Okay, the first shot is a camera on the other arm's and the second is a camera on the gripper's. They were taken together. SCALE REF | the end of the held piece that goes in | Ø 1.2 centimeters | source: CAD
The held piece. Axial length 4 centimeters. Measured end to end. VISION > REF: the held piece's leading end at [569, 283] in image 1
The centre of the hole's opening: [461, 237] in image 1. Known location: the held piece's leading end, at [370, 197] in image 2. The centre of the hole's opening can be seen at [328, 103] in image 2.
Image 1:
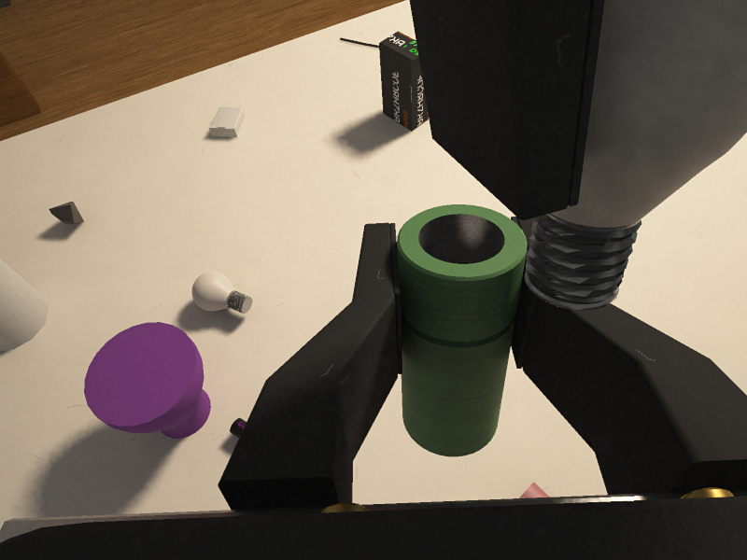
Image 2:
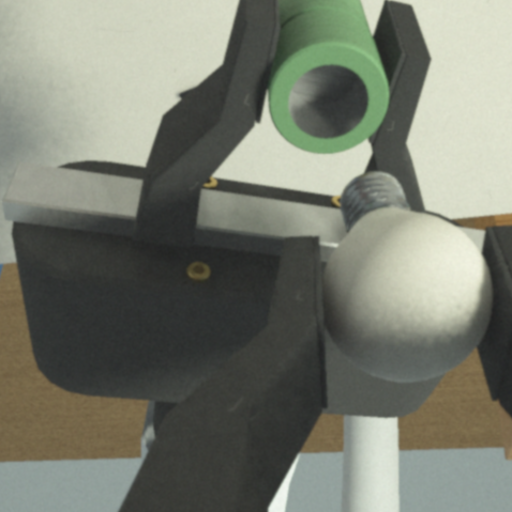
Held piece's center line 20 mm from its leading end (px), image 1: [606, 134]
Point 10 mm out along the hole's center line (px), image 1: [464, 180]
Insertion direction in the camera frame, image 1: [0.05, 0.76, 0.64]
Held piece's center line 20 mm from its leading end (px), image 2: [394, 267]
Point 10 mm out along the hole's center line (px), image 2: [334, 135]
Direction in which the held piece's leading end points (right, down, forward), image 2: [-0.11, -0.68, 0.72]
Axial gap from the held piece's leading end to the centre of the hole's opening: 2.8 mm
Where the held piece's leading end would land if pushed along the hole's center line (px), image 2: [368, 188]
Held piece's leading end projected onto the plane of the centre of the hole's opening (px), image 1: [565, 299]
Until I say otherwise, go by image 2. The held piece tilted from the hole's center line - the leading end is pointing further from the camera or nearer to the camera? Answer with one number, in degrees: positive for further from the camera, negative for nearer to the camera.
3
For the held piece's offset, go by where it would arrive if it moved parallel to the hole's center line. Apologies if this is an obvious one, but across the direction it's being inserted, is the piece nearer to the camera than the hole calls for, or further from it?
further
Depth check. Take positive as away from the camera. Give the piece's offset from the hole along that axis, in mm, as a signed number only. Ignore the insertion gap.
+18.9
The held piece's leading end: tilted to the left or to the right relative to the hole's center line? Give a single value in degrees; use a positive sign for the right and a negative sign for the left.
-4
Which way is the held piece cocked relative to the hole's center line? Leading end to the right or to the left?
Left
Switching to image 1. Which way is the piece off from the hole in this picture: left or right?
right
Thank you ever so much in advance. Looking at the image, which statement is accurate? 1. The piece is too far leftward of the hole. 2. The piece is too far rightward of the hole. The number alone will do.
2
